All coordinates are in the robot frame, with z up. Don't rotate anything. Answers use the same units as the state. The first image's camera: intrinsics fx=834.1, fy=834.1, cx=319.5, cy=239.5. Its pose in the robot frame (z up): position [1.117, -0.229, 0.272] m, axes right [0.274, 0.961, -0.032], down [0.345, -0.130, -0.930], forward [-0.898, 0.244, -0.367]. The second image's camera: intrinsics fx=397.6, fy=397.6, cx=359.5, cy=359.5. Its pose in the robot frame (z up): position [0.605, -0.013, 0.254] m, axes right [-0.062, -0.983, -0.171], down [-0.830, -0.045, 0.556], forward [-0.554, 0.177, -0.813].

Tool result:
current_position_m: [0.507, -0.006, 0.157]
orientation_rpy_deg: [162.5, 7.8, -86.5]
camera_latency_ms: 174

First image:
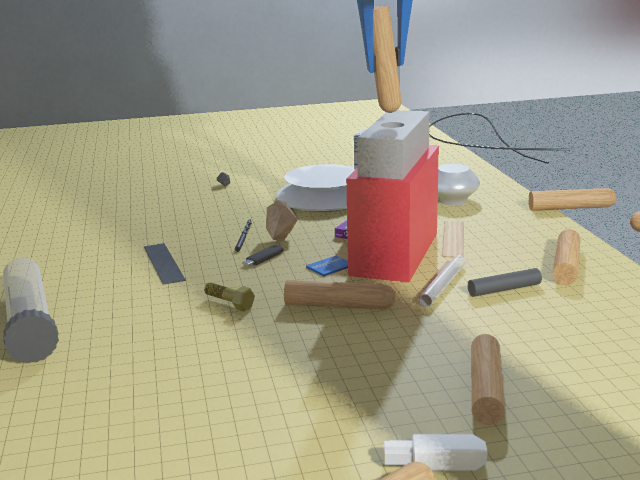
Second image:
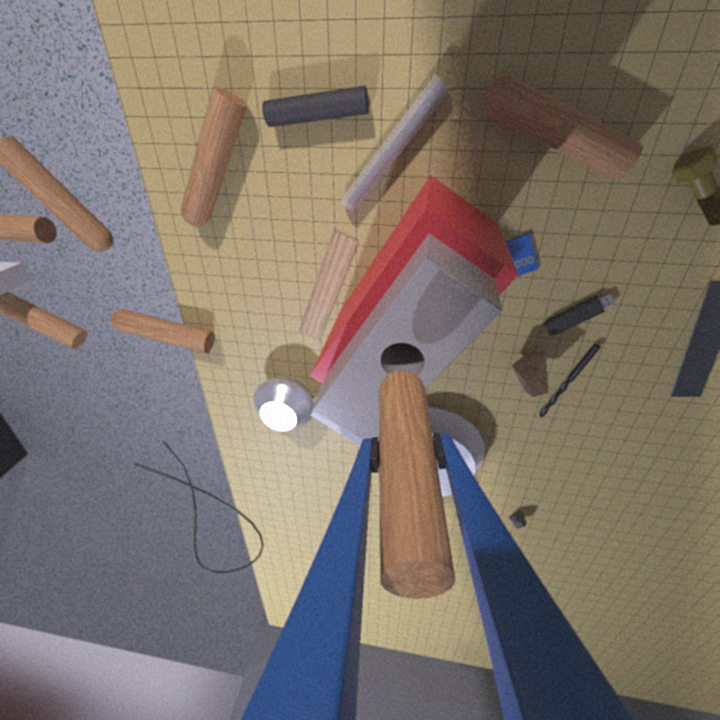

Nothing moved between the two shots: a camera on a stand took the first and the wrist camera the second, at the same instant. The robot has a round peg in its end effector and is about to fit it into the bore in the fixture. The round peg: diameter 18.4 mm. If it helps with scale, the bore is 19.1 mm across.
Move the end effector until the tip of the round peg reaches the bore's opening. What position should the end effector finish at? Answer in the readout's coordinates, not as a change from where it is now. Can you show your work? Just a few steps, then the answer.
Now at [0.507, -0.006, 0.157]
Move by [0.002, 0.000, -0.010]
x: 0.507 + 0.002 = 0.509
y: -0.006 + 0.000 = -0.006
z: 0.157 - 0.010 = 0.147
Answer: [0.509, -0.006, 0.147]
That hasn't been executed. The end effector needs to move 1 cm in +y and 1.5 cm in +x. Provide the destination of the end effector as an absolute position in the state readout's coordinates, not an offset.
[0.522, 0.004, 0.157]
